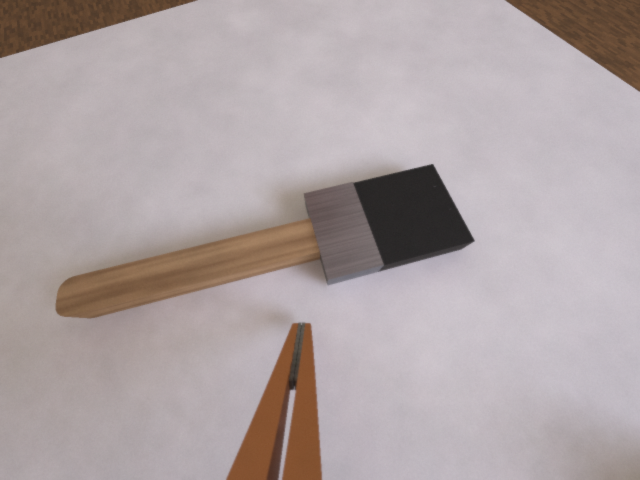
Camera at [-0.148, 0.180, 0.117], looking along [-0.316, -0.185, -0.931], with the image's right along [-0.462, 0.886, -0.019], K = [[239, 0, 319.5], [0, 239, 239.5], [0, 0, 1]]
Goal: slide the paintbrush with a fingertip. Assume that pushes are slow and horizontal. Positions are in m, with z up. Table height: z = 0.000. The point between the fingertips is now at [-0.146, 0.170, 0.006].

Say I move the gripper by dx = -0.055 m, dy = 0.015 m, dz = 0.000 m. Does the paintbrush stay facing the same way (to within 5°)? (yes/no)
no
